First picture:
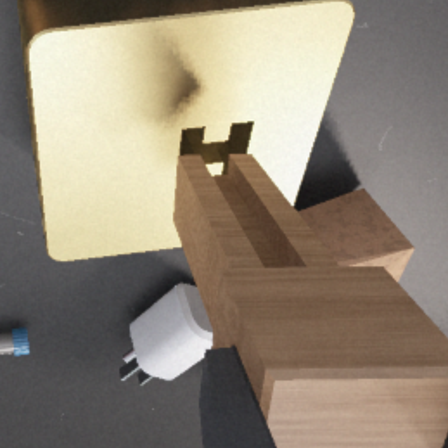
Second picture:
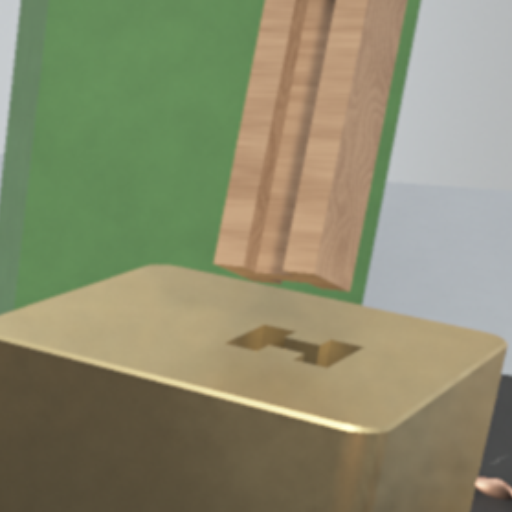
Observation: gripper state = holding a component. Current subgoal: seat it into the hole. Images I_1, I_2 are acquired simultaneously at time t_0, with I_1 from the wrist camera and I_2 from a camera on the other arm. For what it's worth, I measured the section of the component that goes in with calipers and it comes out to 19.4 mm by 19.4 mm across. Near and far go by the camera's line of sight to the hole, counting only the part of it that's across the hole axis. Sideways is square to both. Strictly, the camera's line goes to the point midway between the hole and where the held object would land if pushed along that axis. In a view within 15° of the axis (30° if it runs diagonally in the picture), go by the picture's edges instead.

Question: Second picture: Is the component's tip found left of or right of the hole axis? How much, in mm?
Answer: Left, 4 mm
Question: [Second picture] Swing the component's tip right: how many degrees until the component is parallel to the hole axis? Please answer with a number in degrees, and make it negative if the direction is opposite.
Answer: 1
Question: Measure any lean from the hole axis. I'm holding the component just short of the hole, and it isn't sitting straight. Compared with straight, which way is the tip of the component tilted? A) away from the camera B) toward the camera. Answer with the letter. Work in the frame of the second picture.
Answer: B
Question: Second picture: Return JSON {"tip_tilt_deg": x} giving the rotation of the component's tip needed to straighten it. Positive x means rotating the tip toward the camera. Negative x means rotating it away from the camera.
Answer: {"tip_tilt_deg": -20}
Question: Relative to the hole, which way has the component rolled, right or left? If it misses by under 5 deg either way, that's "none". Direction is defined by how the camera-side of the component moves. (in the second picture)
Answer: none
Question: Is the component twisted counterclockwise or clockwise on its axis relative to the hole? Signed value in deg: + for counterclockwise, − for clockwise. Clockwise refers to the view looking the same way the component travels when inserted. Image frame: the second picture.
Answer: -3
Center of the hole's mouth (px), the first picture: (213, 153)
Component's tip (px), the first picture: (211, 188)
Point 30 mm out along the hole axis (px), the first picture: (249, 231)
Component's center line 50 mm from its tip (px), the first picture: (270, 297)
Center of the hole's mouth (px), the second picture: (294, 345)
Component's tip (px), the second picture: (282, 277)
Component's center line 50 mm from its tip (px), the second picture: (333, 17)
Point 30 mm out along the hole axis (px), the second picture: (322, 190)
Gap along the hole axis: 13 mm
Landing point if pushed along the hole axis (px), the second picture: (271, 341)
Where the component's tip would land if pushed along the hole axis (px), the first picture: (198, 157)
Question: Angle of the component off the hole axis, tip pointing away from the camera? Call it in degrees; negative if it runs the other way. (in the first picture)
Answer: 19
